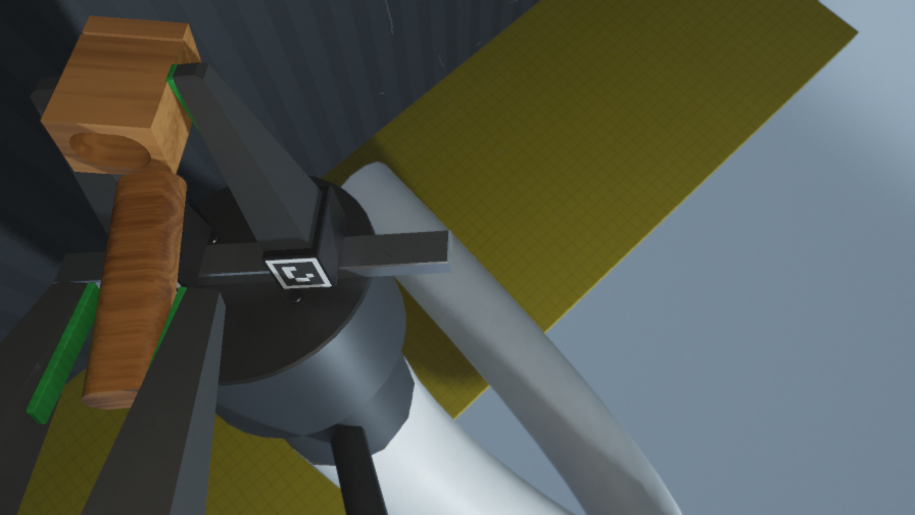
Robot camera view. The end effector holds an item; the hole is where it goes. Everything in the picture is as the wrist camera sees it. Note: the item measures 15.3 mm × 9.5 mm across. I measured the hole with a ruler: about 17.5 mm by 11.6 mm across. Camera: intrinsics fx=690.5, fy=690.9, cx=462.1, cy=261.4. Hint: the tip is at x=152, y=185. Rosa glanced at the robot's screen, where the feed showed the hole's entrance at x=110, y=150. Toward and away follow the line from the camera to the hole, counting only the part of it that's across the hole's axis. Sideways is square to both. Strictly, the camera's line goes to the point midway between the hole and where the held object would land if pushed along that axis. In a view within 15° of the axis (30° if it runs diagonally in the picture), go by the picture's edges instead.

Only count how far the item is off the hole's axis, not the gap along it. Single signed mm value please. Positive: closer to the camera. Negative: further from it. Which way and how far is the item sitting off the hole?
-4

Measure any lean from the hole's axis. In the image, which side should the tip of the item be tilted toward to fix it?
Right
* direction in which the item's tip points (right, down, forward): [-0.12, -0.85, 0.51]
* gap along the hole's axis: 3 mm

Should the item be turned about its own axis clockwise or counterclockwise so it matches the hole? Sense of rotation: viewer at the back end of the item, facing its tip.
clockwise

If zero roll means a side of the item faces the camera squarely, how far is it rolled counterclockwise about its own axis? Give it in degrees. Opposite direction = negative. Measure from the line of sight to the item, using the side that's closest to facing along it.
24
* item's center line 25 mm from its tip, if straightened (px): x=120, y=277
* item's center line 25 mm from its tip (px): x=139, y=277
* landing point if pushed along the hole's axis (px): x=155, y=175
